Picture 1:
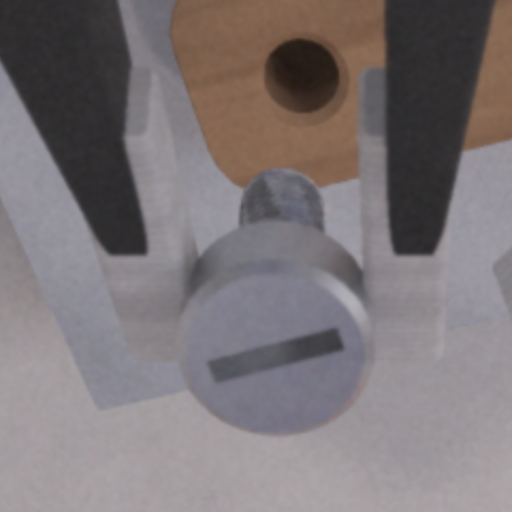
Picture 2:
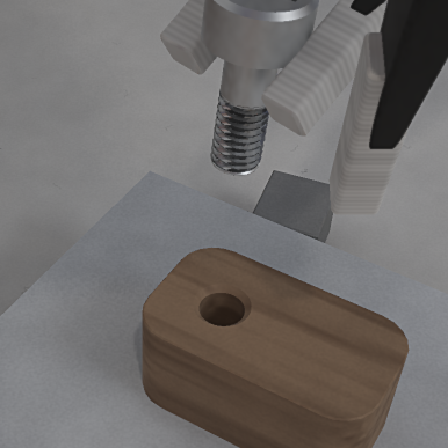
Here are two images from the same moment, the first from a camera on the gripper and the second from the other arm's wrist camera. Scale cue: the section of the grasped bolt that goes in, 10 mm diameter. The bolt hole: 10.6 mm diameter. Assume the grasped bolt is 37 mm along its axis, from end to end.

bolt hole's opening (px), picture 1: (301, 80)
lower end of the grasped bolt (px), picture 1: (282, 207)
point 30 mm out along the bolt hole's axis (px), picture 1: (288, 167)
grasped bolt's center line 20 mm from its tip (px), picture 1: (279, 280)
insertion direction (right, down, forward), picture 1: [0.00, -0.60, 0.80]
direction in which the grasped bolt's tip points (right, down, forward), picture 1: [-0.04, -0.56, 0.83]
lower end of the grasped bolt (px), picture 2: (235, 161)
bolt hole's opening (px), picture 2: (222, 304)
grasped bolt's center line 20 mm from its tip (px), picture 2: (249, 72)
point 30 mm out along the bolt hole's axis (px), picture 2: (231, 205)
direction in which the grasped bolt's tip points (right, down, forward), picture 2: [-0.11, 0.67, 0.73]
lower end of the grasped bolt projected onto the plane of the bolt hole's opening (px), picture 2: (222, 304)
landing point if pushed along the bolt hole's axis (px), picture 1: (300, 80)
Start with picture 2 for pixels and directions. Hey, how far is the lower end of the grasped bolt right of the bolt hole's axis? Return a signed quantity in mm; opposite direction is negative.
0.0
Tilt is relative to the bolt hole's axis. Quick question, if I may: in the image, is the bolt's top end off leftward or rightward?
It is off 3.5° rightward.
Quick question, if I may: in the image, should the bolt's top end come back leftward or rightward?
It should come back 3.5° leftward.
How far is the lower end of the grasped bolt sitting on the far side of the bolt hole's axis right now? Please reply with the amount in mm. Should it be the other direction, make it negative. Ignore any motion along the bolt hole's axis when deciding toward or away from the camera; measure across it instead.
0.0
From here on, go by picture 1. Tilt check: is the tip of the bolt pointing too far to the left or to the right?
left
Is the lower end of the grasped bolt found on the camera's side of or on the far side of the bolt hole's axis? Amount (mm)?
0.0 mm
